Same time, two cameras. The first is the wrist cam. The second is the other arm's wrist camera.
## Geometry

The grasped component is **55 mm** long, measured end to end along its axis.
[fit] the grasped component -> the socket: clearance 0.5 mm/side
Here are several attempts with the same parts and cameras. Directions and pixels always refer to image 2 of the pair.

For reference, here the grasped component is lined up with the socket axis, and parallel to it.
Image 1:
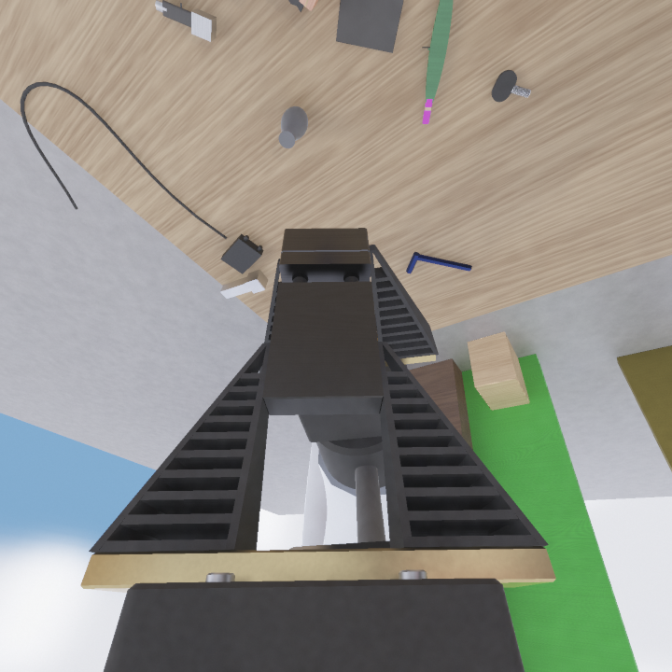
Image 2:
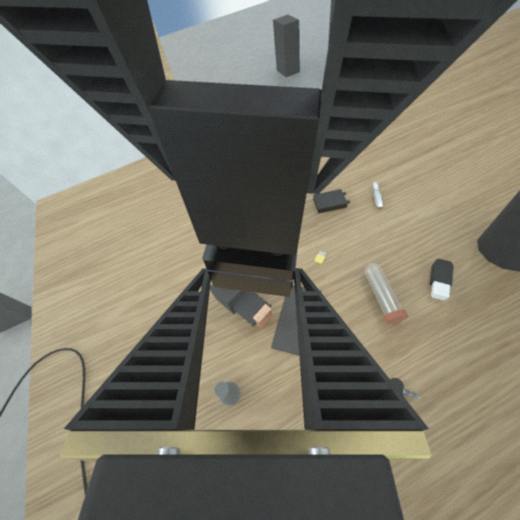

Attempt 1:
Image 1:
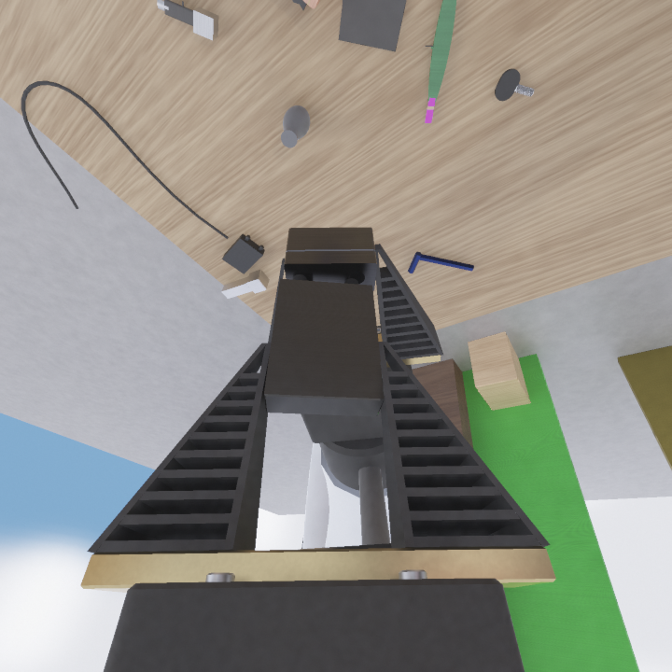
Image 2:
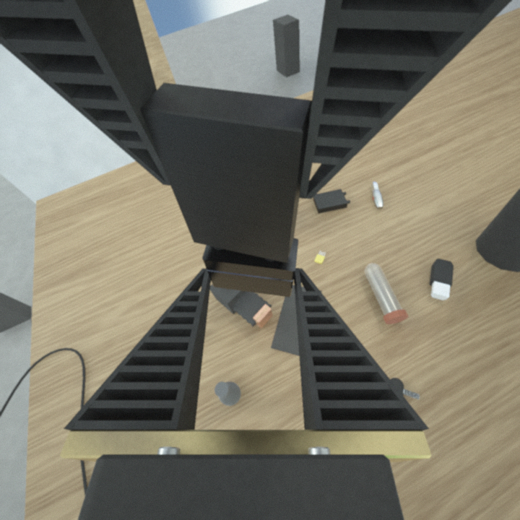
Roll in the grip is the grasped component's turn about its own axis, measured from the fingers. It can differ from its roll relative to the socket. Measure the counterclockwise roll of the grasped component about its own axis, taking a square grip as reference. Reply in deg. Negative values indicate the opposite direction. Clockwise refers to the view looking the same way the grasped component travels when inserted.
-6
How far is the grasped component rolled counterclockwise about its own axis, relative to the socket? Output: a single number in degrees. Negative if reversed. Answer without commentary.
-6
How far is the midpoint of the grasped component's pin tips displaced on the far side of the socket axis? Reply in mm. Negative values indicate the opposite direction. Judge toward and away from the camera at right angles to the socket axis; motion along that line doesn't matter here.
0
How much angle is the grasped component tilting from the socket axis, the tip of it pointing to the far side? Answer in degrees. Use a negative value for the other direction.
0
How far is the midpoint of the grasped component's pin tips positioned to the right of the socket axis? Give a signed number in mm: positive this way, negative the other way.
-2
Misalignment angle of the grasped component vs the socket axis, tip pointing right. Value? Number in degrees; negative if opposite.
0
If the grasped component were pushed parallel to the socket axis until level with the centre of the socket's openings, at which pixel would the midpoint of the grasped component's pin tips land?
[245, 250]
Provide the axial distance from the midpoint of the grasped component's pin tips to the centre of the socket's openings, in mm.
0 mm

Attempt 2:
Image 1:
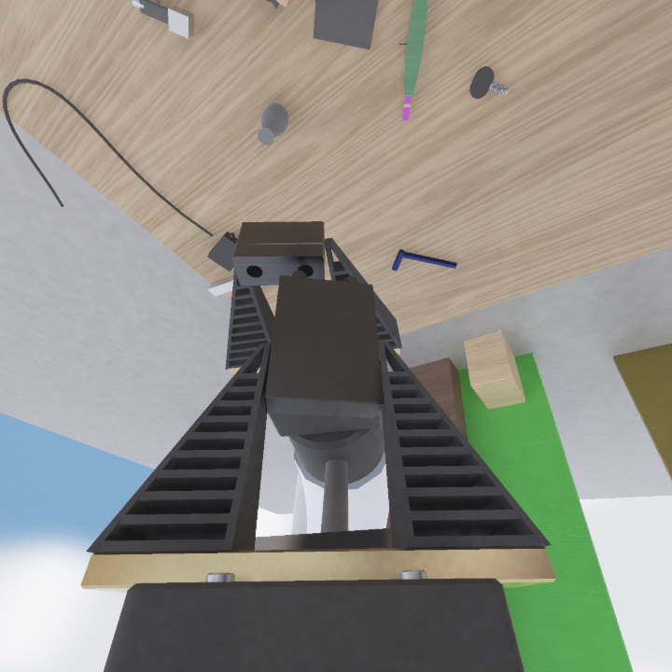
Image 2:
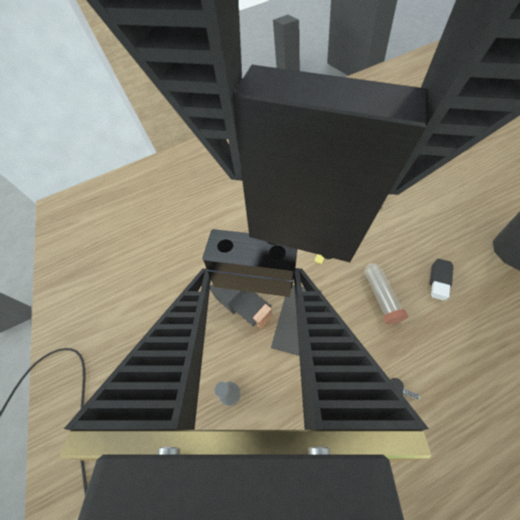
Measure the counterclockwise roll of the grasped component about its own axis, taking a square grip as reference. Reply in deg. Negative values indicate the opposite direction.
-9
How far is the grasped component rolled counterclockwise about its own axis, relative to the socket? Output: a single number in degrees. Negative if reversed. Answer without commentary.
-9
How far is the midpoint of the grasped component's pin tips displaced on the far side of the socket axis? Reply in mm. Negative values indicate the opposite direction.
-1
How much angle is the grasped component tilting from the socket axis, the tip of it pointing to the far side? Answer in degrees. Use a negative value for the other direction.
3
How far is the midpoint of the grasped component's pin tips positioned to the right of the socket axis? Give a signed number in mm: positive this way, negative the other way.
18
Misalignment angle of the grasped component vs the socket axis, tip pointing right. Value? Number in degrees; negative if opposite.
0
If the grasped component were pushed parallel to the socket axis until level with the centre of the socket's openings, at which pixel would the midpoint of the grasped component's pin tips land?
[298, 253]
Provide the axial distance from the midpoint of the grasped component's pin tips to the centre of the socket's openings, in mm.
4 mm

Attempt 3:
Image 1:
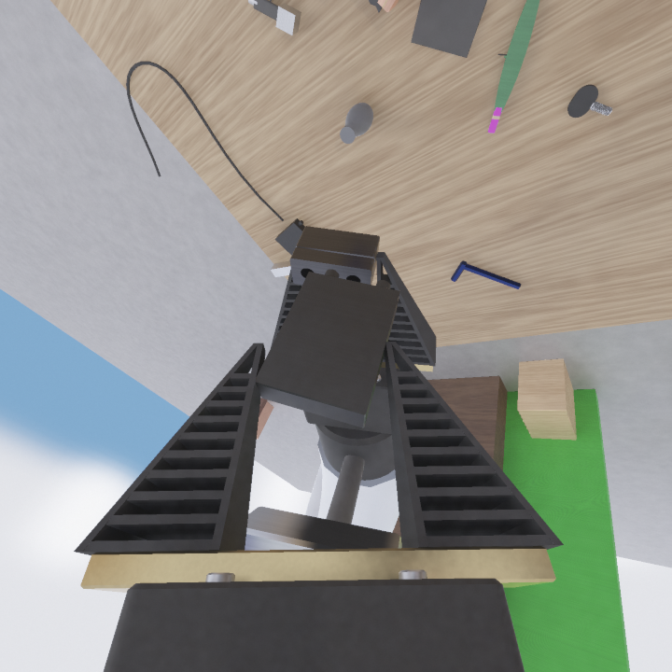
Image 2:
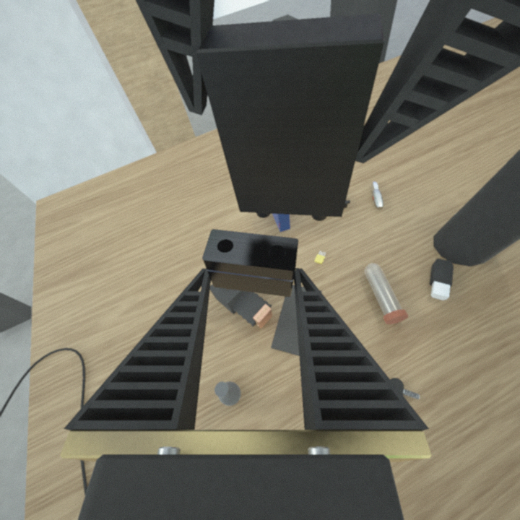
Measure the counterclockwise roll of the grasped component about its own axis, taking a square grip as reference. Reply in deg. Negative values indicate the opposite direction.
1
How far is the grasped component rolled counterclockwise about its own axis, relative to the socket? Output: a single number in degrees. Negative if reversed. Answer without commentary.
0
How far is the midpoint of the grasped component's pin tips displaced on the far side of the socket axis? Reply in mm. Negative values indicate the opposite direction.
9
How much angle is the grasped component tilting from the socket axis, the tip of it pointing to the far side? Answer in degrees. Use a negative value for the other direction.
2
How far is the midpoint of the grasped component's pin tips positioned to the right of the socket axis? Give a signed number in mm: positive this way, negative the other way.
15
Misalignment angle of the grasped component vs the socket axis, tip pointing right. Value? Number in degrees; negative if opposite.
5
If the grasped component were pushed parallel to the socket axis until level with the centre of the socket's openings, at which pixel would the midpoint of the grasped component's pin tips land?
[289, 230]
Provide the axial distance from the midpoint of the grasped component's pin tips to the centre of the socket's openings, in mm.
10 mm

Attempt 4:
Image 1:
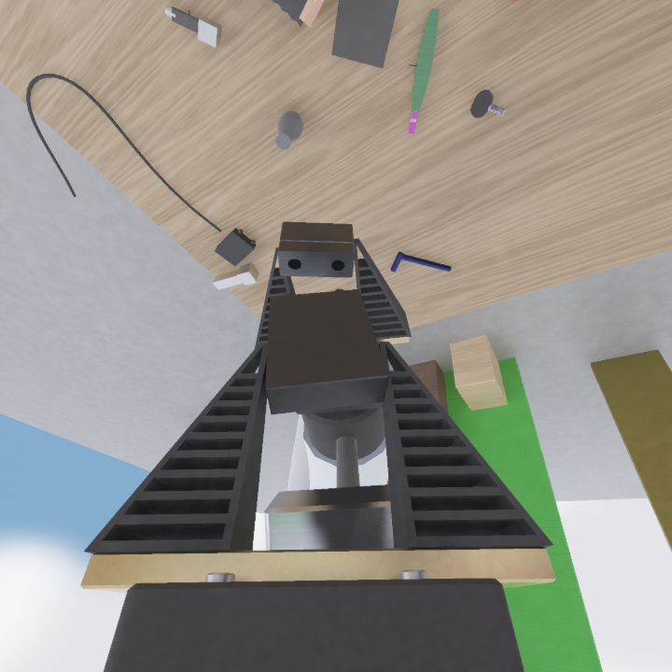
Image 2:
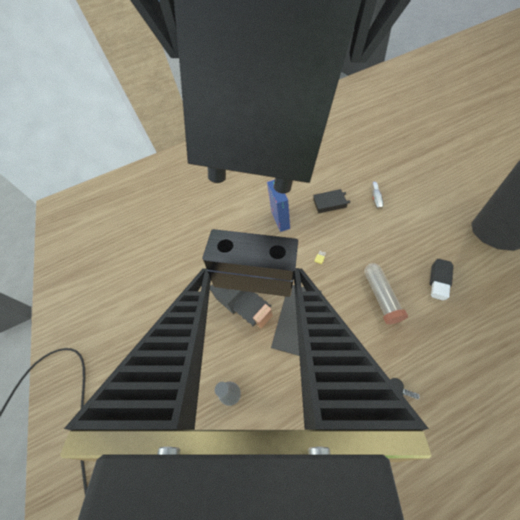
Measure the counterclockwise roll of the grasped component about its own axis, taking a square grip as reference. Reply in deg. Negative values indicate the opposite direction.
1
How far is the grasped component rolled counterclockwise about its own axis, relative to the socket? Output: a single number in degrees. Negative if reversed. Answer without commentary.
3
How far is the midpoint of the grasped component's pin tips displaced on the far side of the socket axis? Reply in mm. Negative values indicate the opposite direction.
6
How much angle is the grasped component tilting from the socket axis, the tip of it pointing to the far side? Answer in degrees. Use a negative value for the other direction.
-12
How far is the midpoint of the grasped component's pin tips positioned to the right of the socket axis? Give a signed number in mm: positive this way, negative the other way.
1
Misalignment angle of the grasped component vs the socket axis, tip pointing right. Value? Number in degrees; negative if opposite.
-9
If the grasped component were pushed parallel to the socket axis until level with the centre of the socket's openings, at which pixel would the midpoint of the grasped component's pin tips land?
[253, 236]
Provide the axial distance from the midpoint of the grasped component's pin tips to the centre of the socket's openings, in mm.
27 mm

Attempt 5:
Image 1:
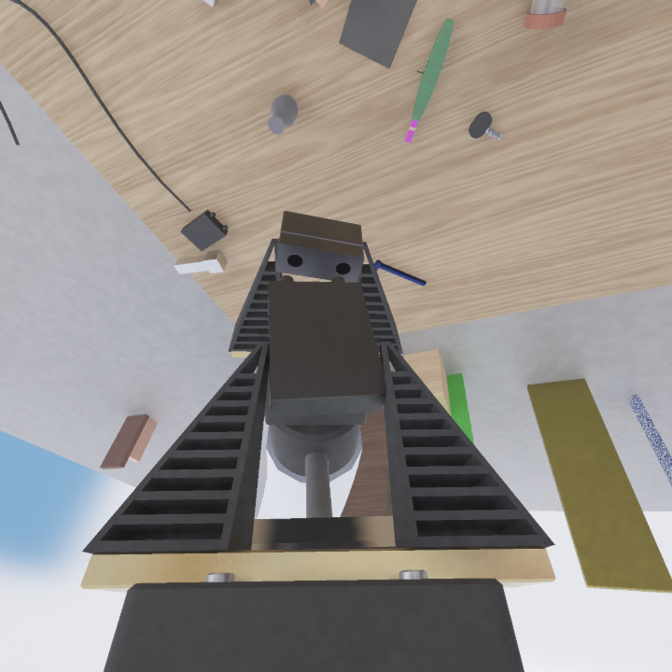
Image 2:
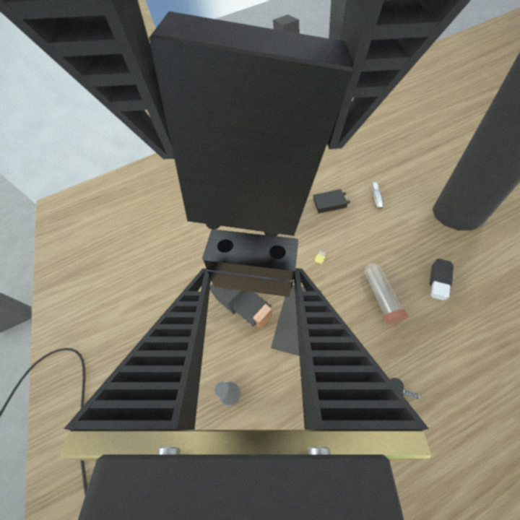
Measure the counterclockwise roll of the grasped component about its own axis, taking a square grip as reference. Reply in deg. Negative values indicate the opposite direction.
-9
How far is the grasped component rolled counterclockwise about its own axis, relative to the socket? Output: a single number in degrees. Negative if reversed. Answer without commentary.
4
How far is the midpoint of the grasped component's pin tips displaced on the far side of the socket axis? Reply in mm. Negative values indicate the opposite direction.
2
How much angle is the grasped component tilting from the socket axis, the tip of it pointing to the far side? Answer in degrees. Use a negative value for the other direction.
2
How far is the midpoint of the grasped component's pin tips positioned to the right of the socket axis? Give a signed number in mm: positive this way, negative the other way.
-2
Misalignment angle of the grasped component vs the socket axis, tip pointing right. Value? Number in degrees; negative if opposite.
-7
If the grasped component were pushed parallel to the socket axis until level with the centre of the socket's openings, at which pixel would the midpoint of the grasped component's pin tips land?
[244, 245]
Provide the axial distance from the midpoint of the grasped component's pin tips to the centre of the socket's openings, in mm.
11 mm
